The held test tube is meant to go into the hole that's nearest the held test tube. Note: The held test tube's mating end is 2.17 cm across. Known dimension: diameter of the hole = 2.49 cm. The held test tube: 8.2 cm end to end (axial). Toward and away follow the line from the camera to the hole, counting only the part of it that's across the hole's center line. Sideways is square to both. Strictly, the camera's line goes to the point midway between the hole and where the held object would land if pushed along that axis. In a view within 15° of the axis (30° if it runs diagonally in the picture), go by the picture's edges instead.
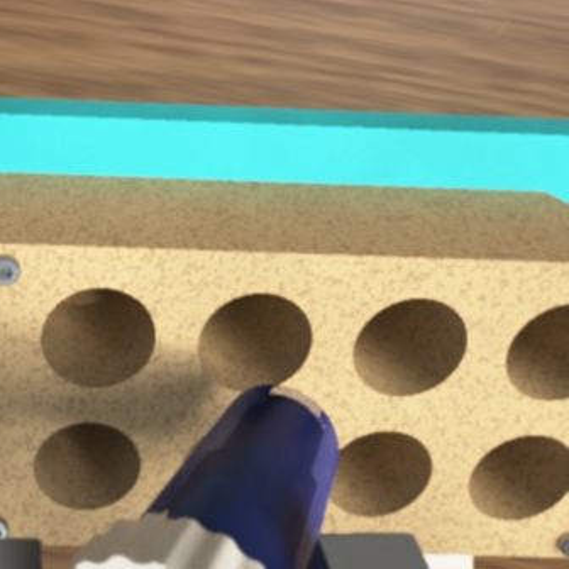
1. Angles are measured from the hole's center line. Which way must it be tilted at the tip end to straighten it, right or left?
left
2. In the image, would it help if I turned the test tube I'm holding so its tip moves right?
No
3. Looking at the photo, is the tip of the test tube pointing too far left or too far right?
It's pointing too far right.
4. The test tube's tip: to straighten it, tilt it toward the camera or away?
Toward, by 32°.
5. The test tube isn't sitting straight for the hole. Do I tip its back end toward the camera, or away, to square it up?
Away
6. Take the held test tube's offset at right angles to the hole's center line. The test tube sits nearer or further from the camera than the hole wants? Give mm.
Further, 8.3 mm.
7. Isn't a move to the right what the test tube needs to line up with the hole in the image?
Yes
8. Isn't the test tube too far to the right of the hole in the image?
No
